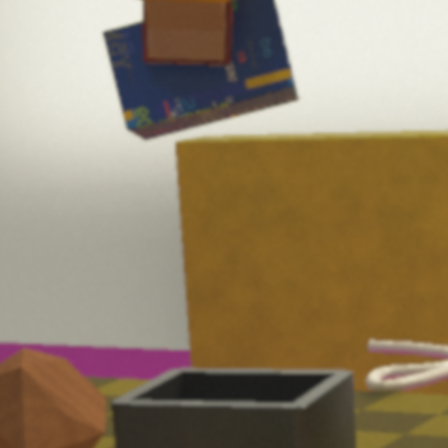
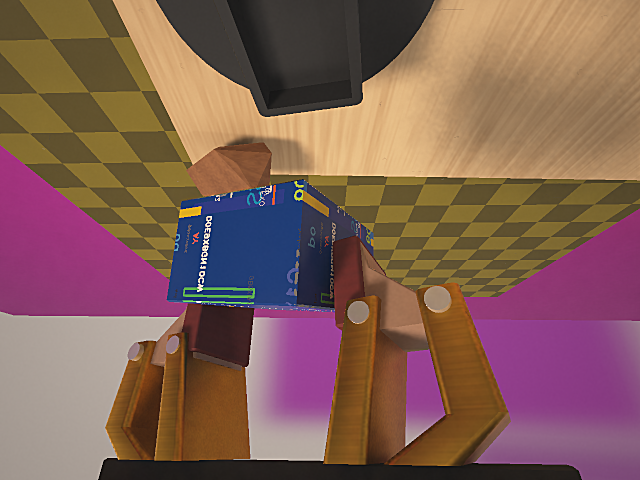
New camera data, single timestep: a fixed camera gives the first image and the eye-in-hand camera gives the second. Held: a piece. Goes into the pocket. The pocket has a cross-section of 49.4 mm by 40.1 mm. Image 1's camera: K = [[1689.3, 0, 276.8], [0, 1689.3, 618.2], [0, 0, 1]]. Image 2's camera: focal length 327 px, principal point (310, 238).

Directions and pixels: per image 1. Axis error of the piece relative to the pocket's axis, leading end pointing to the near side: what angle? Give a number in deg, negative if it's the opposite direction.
9
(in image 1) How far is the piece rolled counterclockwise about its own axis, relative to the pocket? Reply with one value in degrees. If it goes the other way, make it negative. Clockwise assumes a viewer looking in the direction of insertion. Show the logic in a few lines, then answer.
Across its leading end, its midline runs from (137, 136) to (296, 94)
Matched to the pocket, that would run from (143, 137) to (291, 93)
So it's rolled about 18° counterclockwise
Answer: 18
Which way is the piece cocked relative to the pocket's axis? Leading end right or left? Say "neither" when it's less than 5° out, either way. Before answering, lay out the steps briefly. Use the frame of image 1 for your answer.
Leading end at (216, 115)
10 mm back along its center line: (207, 78)
If it were straight, that would be at (213, 77)
The difference has a component of 6.5 px left
At about 3.65 px/mm, that's 6.5 / 3.65 = 1.8 mm
Its tail end leans asin(1.8 / 10) = 10° that way, so its leading end points right
Answer: right
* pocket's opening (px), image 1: (234, 386)
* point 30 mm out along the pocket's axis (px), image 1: (227, 282)
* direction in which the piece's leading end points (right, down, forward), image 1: [0.24, 0.95, 0.19]
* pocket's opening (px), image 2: (297, 53)
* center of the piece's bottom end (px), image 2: (288, 217)
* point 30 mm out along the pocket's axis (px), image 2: (294, 107)
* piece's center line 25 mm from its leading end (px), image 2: (282, 303)
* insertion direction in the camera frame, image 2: [0.02, -0.89, 0.45]
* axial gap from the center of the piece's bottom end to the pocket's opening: 75.7 mm
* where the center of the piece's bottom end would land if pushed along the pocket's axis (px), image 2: (297, 54)
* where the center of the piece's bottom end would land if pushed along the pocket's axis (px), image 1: (233, 386)
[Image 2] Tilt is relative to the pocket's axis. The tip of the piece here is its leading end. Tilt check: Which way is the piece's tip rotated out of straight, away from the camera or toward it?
The tip is rotated 14° toward the camera.
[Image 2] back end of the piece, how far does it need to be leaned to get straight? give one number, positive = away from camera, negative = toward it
-14°
